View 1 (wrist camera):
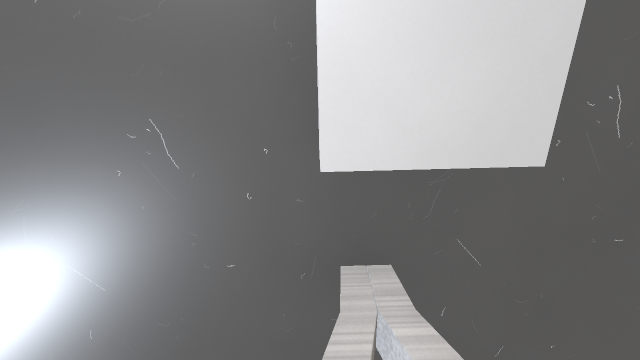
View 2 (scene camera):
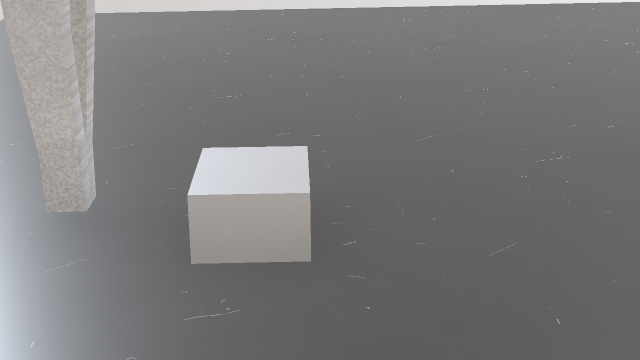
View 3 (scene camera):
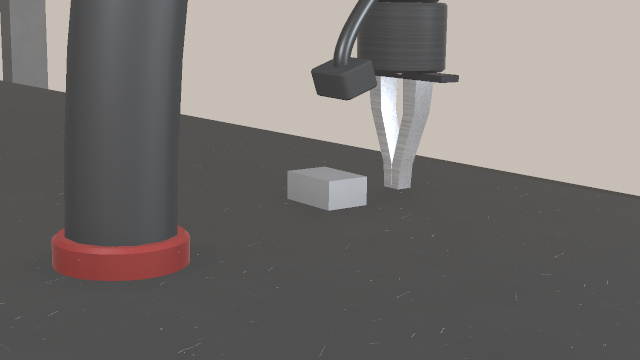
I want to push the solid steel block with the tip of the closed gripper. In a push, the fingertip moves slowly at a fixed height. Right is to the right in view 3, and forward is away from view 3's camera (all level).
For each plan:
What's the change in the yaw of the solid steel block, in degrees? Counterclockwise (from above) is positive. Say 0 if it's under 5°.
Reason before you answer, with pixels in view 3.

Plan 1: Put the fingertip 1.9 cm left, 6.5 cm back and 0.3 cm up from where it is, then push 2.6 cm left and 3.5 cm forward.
Center of mass: (326, 187)
Path: (380, 198) to (347, 189)
Looking along the push, its line passes 1.5 cm right of the center of mass.
Pushing on the right turns it counterclockwise.
Answer: 18
